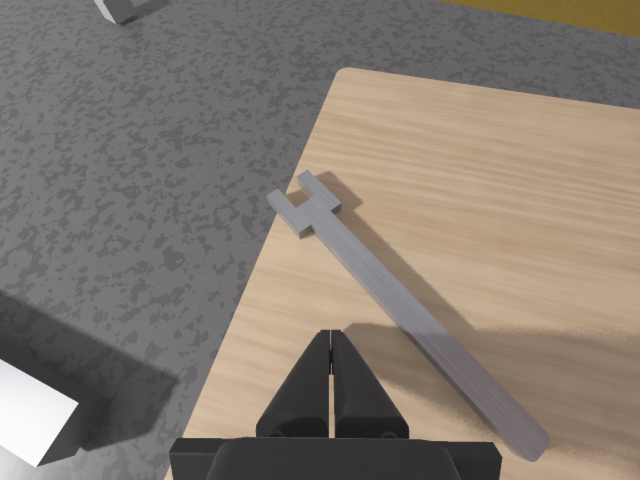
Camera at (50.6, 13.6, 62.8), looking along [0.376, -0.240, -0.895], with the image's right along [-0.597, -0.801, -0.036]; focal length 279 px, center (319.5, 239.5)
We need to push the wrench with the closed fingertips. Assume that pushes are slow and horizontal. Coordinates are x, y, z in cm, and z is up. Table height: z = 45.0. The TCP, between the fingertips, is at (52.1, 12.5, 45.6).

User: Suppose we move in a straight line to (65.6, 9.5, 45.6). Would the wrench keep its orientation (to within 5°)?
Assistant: Yes

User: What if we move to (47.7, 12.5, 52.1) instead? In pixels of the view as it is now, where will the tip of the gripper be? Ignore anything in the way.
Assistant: (417, 436)

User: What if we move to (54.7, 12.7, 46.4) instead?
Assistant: (301, 305)

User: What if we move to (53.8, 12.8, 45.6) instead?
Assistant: (309, 321)
